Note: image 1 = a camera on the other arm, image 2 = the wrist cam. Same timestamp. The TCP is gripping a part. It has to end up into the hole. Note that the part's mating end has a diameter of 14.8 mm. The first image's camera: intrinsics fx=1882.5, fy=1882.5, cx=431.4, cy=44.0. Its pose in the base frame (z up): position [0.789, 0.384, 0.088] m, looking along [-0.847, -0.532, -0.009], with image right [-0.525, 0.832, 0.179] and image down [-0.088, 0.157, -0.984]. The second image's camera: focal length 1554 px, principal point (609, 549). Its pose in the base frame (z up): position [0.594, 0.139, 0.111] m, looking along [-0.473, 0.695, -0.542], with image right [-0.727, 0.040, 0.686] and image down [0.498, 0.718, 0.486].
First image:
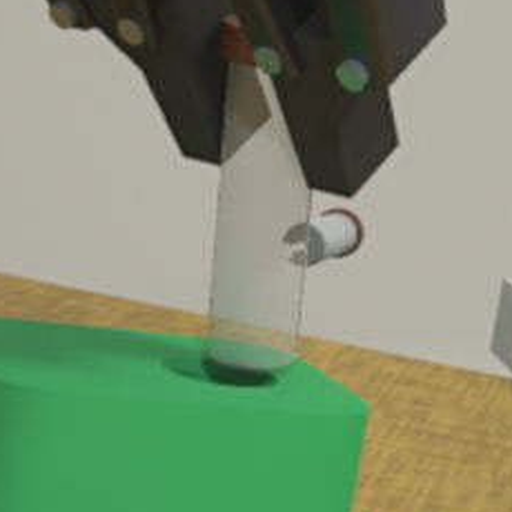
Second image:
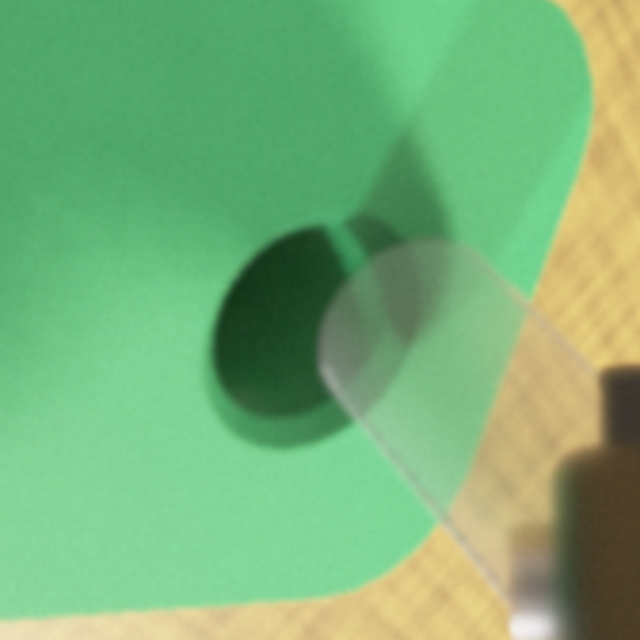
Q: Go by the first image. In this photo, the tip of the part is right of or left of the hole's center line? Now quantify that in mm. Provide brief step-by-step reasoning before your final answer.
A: Leading end at (250, 357), hole at (219, 372)
Gap along the axis ≈ 2.3 mm
Pushed straight in, it lands at (248, 371)
Its miss has a component of 28.2 px right
Scale that way ≈ 6.26 px/mm
Offset = 28.2 / 6.26 = 4.5 mm
Answer: Right, 4.5 mm

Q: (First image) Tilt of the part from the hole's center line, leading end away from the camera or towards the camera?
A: Away

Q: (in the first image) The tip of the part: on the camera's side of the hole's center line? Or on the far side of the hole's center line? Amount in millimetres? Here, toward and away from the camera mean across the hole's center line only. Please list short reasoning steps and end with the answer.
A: The first image: leading end at (250, 357), hole at (219, 372)
The second image: leading end at (406, 322), hole at (317, 334)
Let g be the gap along the axis, d the offset away from the first image's camera, and s the offset to the right in the first image
s ≈ 4.5 mm
In the first image it looks 3.1 mm out along the axis: 0.98 g + 0.2 d = 3.1
In the second image it looks -4.5 mm across the axis (down is positive): -1.0 d - 0.03 s = -4.5
Solving: g = 2.3 mm, d = 4.4 mm
Answer: Far side, 4.4 mm

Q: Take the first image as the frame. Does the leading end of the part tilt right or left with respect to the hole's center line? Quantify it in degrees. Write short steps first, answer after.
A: Leading end at (250, 357)
30 mm back along its center line: (267, 178)
If it were straight, that would be at (283, 174)
The difference has a component of 16.1 px left
At about 6.27 px/mm, that's 16.1 / 6.27 = 2.6 mm
Its back end leans asin(2.6 / 30) = 5° that way, so its leading end points right
Answer: Right, 5°

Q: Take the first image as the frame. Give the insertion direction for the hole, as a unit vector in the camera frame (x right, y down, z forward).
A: [-0.18, 0.98, 0.01]

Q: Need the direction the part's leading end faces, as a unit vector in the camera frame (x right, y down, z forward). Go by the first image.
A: [-0.10, 0.98, 0.19]

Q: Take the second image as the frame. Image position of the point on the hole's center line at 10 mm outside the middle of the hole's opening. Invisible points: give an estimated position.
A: (402, 393)

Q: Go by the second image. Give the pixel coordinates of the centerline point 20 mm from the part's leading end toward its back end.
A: (545, 474)

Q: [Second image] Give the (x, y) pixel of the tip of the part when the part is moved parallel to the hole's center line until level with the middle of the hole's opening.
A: (387, 309)
